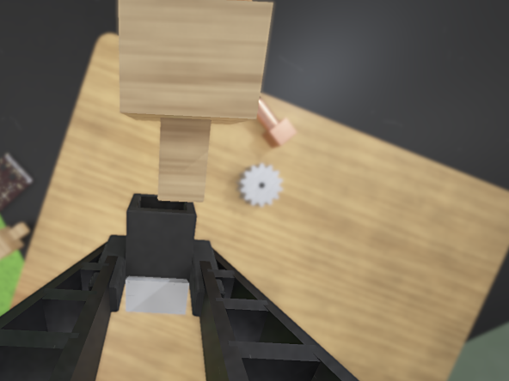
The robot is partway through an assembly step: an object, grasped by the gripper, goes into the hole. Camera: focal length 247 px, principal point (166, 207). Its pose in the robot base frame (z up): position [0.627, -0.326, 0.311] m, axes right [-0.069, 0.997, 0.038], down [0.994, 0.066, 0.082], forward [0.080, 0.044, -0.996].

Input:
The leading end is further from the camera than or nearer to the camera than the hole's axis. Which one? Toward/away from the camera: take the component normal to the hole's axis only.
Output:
Nearer
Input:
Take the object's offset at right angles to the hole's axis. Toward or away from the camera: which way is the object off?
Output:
Toward the camera
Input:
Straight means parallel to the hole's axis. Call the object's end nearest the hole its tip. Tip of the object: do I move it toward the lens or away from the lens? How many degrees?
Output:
Away from the lens, 6°
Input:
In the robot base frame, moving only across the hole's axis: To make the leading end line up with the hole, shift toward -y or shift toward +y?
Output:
-y
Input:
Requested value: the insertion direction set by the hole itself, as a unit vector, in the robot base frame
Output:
[0.95, 0.01, -0.30]
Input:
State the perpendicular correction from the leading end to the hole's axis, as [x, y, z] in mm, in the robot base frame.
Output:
[-1.3, -4.5, -4.4]
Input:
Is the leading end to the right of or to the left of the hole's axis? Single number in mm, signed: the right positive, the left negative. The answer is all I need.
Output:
5
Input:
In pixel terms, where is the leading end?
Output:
(180, 198)
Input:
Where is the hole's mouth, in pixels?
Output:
(162, 202)
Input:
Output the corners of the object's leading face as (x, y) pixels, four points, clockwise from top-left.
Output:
(160, 194), (199, 195), (202, 202), (158, 200)
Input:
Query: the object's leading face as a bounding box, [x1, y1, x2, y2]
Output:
[158, 194, 202, 202]
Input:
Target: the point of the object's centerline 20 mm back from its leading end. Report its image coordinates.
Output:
(185, 117)
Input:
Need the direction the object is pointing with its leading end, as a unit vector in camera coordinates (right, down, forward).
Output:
[-0.05, 0.96, 0.27]
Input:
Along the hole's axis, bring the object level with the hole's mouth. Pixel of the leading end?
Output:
(179, 209)
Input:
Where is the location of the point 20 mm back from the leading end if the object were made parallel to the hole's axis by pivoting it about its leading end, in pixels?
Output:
(187, 117)
